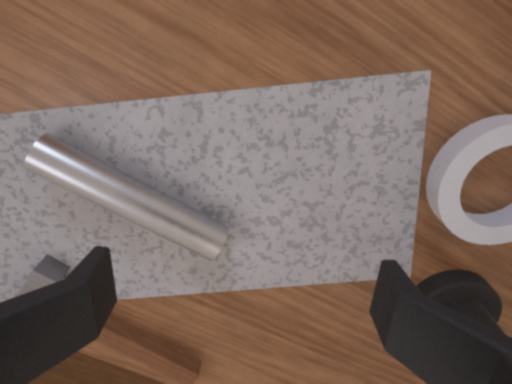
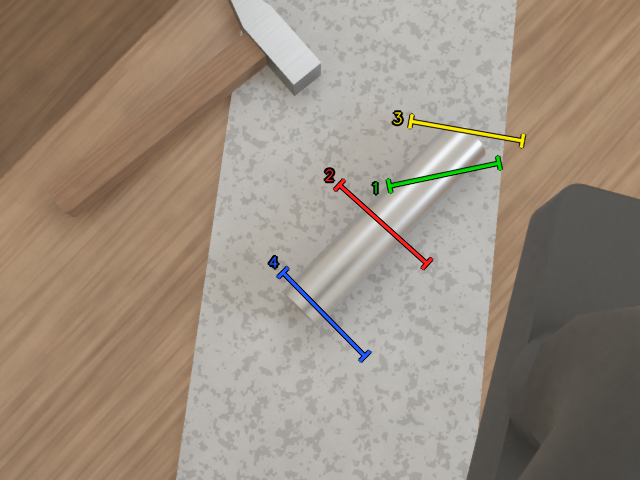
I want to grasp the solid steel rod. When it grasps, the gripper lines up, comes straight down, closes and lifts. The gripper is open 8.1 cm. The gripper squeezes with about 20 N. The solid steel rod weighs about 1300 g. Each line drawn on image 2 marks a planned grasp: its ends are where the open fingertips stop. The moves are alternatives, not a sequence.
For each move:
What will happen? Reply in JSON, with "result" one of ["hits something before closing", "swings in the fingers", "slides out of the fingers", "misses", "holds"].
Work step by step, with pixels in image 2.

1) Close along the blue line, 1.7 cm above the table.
Open fingertips: [282, 272] and [364, 356]
Way in: clear.
The fingers overlap it by 1.9 cm from their tips.
Width at the pads: 3.5 cm
Once gripped, the pads press on it head-on.
Weight: about 1300 g
Center of mass: [384, 222], 7.8 cm horizontally from the middle of where it's gripped
That's more twist than the pads can resist.
Answer: {"result": "swings in the fingers"}

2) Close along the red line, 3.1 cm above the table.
Open fingertips: [339, 185] and [426, 263]
Way in: clear.
The fingers overlap it by 0.4 cm from their tips.
They meet a corner or a slope.
That's too steep for friction to hold.
Answer: {"result": "slides out of the fingers"}
